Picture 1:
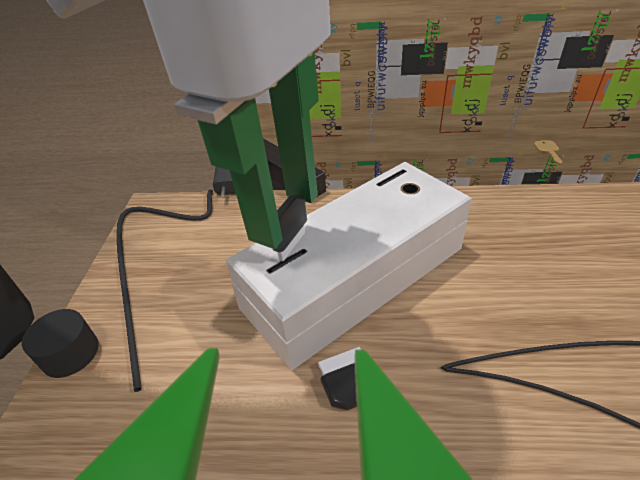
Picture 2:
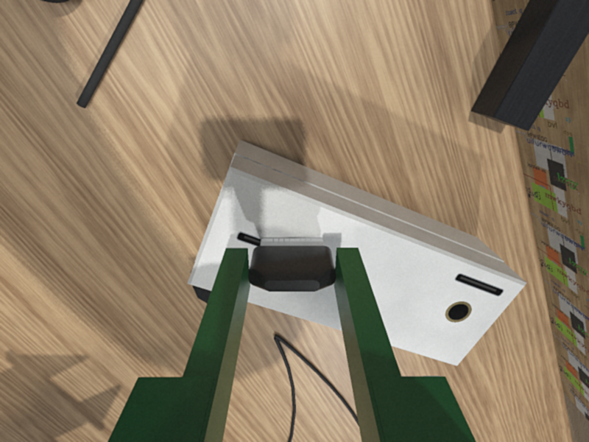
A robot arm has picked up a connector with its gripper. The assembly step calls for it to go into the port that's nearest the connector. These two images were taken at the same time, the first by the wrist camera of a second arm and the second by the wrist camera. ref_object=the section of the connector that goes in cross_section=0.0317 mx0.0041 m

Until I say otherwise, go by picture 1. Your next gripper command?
Tilt the connector's back end 3° to the far side, pivoting on its leading end. Twist it 23° clockwise, as seen from its back end. Shift the connector 5.2 mm left and 12.1 mm to the near side. Then guide it straight in.
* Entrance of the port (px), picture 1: (287, 260)
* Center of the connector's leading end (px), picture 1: (292, 245)
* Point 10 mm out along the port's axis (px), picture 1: (285, 250)
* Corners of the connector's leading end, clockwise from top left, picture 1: (300, 230), (305, 231), (283, 261), (278, 259)
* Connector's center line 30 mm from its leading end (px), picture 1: (286, 214)
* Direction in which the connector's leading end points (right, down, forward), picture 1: [0.07, 0.70, 0.71]
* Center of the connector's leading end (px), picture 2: (292, 241)
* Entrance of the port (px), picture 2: (267, 245)
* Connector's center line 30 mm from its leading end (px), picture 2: (292, 275)
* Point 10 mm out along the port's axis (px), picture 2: (267, 255)
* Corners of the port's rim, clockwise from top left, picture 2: (239, 231), (297, 251), (293, 258), (236, 238)
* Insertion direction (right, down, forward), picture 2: [-0.06, -0.43, 0.90]
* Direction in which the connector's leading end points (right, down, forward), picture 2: [-0.01, -0.44, 0.90]
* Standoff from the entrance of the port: 2.3 mm
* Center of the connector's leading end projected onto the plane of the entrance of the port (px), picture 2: (291, 239)
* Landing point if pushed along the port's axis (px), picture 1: (292, 247)
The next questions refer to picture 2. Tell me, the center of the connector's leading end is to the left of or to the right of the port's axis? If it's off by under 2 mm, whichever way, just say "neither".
Right
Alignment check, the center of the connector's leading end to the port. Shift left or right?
Left
